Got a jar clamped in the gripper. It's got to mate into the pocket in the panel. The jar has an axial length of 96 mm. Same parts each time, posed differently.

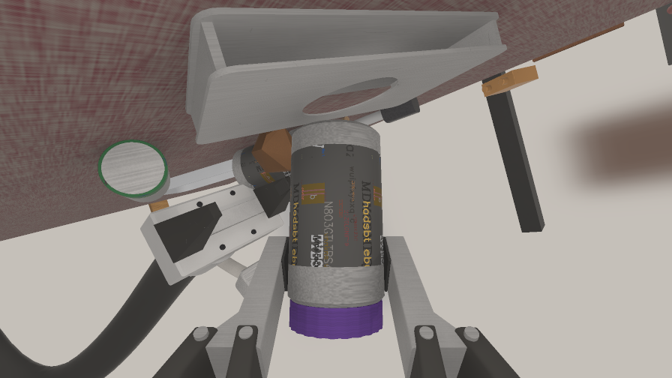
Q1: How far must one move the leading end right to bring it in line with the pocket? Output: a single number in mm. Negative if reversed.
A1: +13

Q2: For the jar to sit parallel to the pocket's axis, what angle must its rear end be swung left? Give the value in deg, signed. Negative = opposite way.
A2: -15

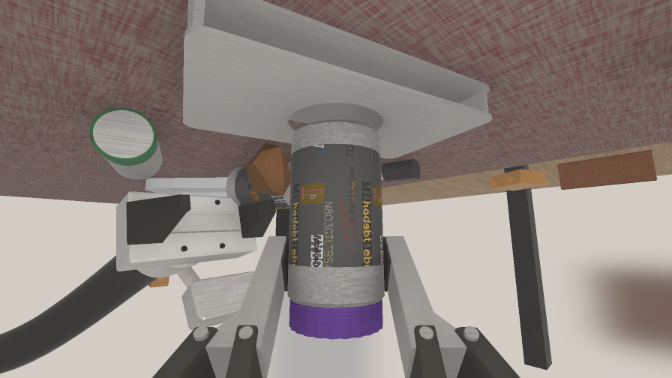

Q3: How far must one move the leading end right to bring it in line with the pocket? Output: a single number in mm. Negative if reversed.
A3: 0

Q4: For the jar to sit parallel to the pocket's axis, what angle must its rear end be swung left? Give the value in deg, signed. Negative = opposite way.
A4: 0

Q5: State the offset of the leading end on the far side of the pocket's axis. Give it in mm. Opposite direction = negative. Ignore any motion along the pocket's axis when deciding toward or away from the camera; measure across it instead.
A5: 0

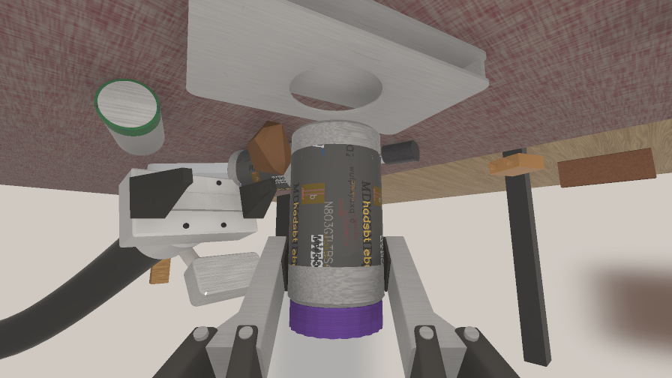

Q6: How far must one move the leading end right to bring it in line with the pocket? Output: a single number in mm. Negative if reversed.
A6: 0

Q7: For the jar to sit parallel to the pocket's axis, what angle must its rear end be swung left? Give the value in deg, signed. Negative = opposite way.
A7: 0

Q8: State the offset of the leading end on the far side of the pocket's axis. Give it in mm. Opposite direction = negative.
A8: 0

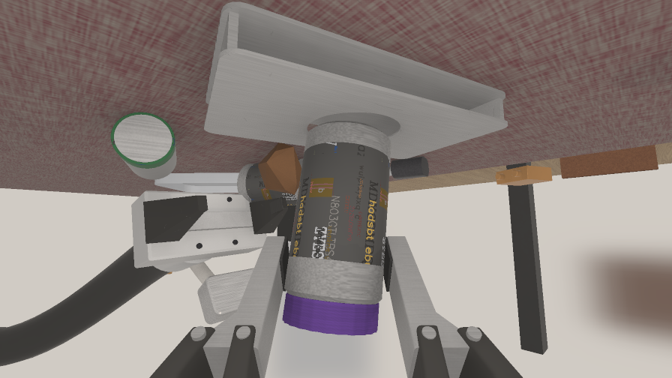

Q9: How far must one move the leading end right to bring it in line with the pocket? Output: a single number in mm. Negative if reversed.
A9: +3

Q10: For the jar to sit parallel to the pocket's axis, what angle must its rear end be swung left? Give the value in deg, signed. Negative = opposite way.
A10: -6

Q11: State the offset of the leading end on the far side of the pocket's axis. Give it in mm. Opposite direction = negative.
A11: +2

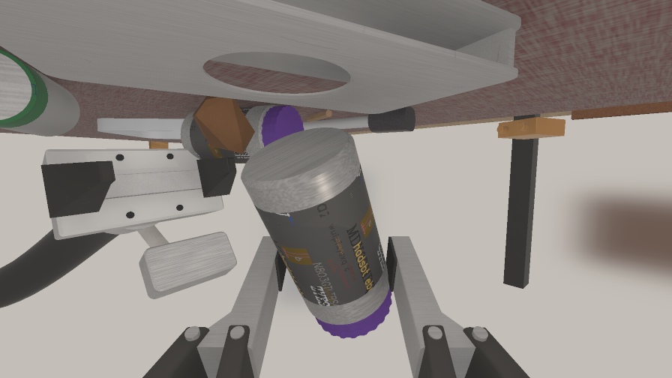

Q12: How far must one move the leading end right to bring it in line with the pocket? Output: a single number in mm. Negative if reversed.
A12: -6

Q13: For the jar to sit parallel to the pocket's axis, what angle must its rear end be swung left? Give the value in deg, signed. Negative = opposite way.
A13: +20

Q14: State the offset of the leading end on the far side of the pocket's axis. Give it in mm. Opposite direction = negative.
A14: +8

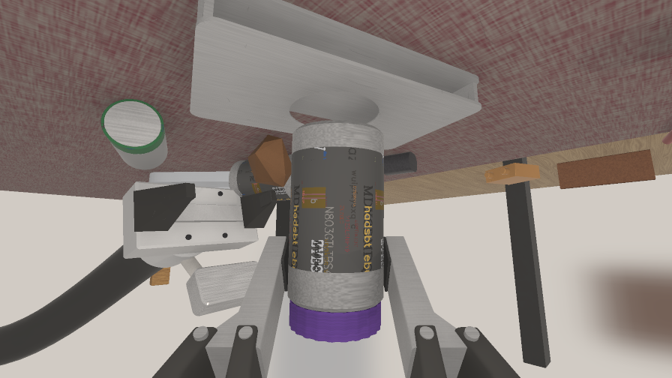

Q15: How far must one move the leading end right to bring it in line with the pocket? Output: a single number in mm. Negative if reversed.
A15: -2

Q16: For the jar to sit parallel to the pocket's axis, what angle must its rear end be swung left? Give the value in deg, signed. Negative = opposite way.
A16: -1

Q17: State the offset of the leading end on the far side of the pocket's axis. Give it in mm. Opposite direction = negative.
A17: -13

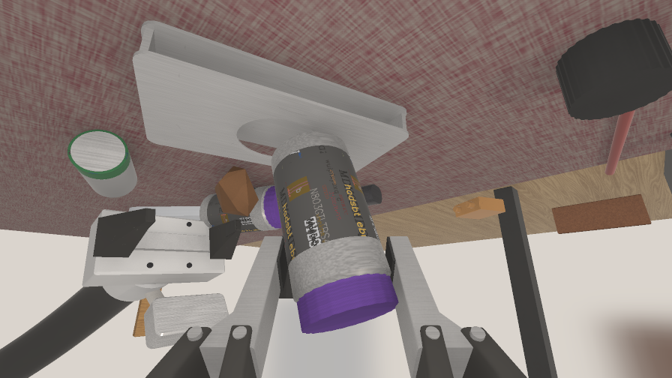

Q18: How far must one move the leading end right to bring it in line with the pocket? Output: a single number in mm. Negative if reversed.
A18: -19

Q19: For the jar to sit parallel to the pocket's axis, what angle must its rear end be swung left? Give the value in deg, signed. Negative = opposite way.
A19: +12

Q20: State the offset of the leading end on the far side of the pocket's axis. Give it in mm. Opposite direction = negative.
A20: -4

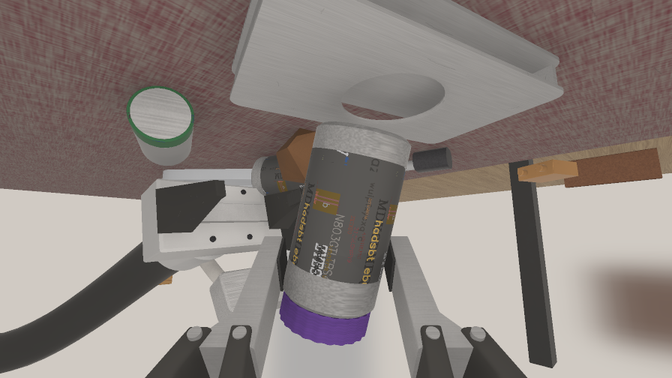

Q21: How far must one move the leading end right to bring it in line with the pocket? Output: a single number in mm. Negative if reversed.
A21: +14

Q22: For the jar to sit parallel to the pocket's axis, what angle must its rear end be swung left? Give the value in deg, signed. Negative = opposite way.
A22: -14

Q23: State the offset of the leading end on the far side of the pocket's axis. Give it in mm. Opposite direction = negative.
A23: -3
